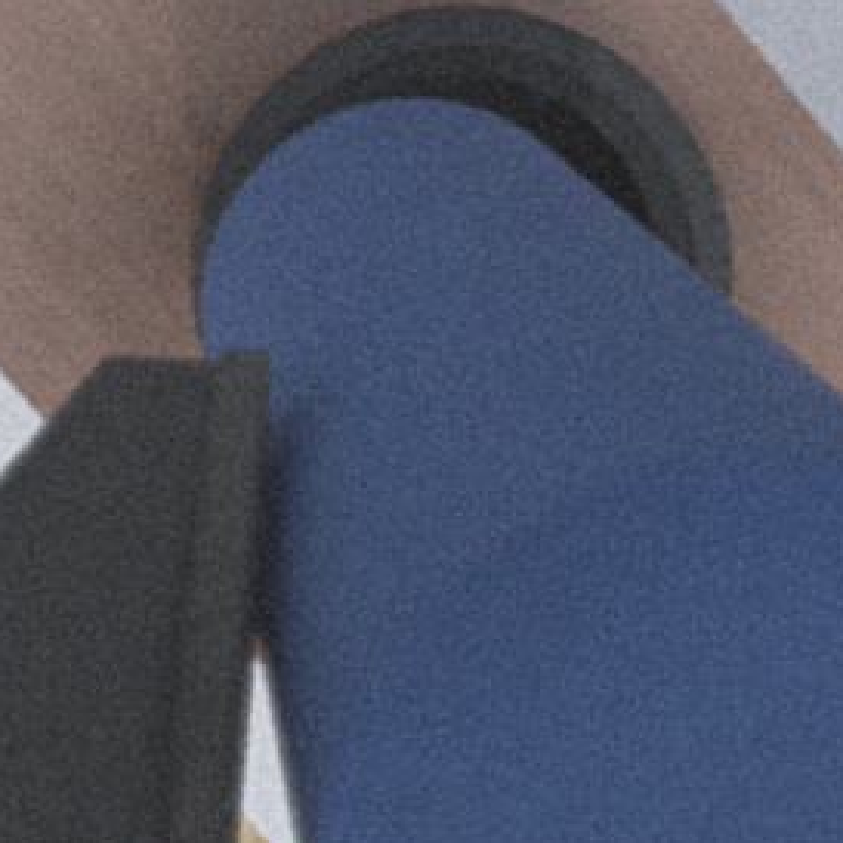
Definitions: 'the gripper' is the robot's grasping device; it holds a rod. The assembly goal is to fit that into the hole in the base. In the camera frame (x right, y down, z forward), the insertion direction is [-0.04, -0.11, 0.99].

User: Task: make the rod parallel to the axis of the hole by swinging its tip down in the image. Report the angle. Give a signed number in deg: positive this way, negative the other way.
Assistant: 0
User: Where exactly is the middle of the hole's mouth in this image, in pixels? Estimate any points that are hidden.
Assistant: [463, 279]
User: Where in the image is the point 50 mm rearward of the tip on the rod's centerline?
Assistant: [585, 604]
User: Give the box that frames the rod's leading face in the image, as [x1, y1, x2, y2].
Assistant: [200, 98, 614, 508]
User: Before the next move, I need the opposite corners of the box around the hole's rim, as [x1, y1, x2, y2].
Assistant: [262, 80, 663, 475]
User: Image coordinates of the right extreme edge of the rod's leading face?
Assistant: [614, 298]
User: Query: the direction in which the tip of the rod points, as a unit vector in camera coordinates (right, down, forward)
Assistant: [-0.14, -0.10, 0.98]
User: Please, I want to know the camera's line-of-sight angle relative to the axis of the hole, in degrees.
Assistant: 12°
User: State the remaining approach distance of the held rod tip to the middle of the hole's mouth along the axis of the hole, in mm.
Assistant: Hard to tell when looking along the axis: roughly 0 to 10 mm. A side view would help.
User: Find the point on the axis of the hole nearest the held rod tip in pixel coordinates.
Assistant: [468, 305]
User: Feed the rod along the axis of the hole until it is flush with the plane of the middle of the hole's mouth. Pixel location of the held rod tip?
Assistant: [407, 279]
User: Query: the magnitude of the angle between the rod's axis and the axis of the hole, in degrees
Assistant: 6°
